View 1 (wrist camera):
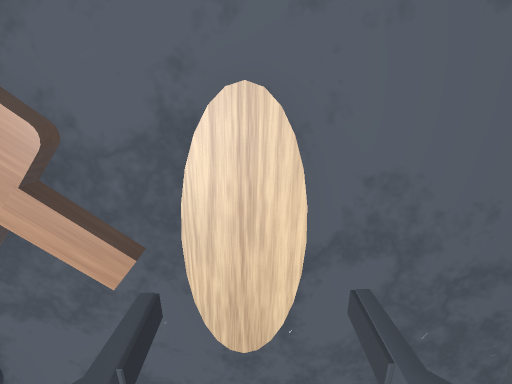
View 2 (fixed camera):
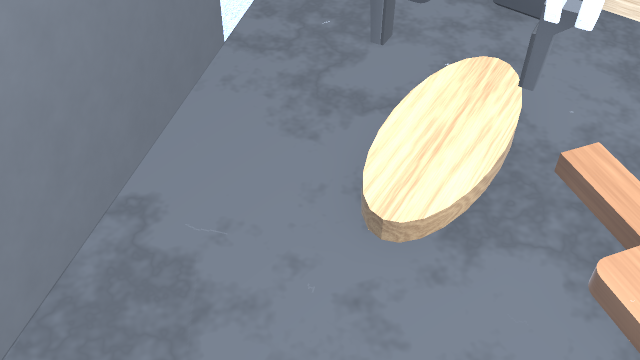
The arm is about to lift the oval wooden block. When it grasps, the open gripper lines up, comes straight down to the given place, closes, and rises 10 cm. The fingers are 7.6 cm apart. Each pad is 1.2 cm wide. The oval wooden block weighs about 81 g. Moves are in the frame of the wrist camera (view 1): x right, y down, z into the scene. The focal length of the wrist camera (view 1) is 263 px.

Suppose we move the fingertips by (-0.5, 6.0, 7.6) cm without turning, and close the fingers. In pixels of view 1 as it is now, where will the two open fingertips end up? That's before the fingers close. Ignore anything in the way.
(193, 344) and (302, 342)

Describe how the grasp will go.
A finger catches its edge, and pushes it aside.

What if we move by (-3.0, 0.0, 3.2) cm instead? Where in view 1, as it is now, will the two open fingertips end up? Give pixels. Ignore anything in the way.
(125, 278) and (269, 276)

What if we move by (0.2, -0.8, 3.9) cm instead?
(191, 260) and (327, 258)

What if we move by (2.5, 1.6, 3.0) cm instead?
(229, 309) and (375, 307)

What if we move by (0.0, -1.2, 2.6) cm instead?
(180, 259) and (330, 257)

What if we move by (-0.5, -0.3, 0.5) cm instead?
(155, 293) and (333, 290)

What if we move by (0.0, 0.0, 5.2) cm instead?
(192, 267) and (318, 265)
